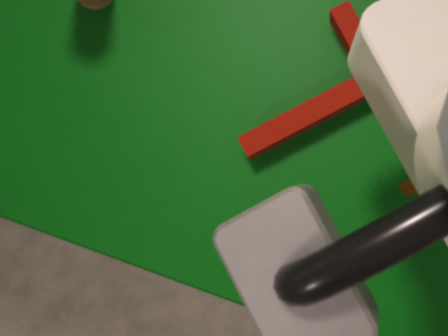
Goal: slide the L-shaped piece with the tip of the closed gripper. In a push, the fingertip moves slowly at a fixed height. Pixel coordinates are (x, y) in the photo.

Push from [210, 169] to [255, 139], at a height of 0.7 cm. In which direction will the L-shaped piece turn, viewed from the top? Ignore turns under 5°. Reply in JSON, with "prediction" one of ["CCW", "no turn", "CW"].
{"prediction": "no turn"}
